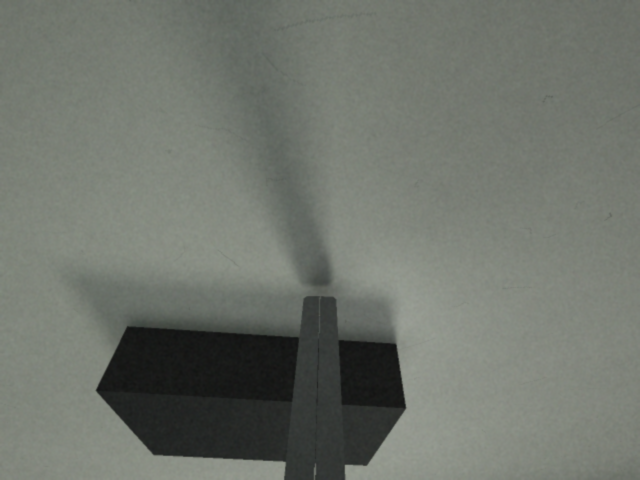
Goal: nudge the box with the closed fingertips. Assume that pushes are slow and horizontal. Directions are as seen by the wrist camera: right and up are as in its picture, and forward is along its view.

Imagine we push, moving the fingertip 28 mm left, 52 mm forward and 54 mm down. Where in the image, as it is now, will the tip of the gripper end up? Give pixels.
[268, 384]

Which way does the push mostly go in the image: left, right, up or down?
down

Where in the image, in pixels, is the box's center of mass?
[262, 405]

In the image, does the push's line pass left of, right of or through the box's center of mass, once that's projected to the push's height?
Through it

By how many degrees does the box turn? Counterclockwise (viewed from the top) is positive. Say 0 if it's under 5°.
0

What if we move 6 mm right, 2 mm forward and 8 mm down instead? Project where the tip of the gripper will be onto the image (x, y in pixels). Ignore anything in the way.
[334, 320]
